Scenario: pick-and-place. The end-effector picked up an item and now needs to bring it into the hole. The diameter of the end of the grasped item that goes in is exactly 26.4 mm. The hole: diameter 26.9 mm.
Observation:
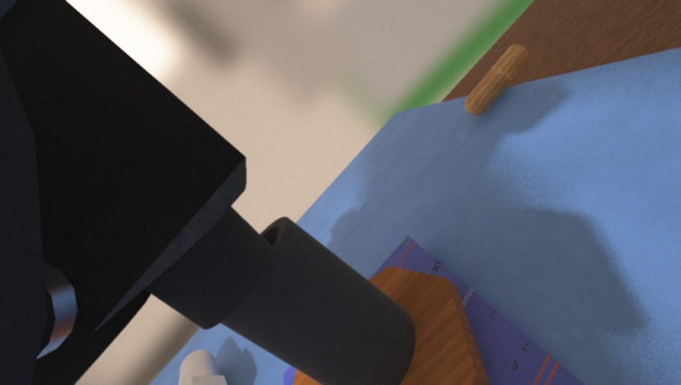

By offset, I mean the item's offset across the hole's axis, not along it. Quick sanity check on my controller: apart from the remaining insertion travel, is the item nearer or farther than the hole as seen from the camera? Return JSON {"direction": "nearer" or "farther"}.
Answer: {"direction": "nearer"}
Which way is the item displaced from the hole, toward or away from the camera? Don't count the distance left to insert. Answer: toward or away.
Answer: toward
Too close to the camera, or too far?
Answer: Too close.
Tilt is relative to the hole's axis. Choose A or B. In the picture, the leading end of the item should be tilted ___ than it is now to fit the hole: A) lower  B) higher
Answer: B
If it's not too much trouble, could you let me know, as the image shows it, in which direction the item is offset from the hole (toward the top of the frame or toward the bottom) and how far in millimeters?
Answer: Toward the bottom of the frame, 6.2 mm
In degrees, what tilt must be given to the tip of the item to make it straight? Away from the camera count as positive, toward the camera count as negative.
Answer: -2.0°
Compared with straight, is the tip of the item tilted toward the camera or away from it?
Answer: The tip is tilted 2.0° away from the camera.
